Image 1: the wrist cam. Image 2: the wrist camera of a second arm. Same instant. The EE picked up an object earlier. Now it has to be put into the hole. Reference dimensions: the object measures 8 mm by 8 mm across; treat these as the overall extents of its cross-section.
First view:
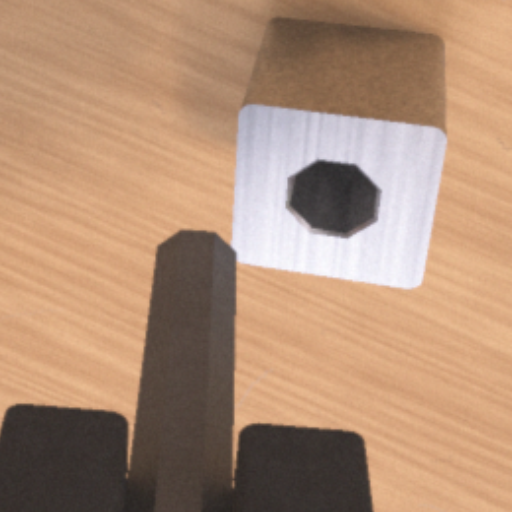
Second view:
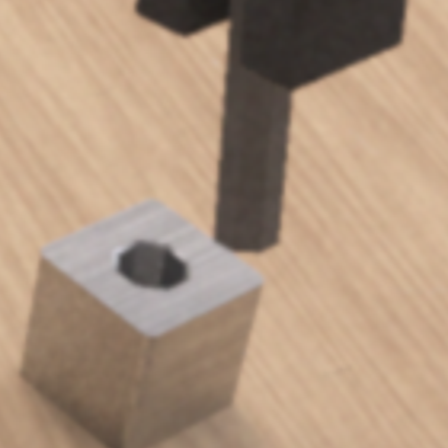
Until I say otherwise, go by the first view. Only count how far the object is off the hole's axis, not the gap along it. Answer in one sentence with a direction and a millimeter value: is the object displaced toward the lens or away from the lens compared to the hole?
It is displaced 2.4 mm away from the lens.

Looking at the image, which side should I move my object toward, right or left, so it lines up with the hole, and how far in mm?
Right, 12.5 mm

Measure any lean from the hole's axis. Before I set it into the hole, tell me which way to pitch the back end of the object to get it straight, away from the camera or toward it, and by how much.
Away from the camera by 2°

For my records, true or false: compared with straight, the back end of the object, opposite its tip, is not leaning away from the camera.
True

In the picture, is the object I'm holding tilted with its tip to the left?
Yes

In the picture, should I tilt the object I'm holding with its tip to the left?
No
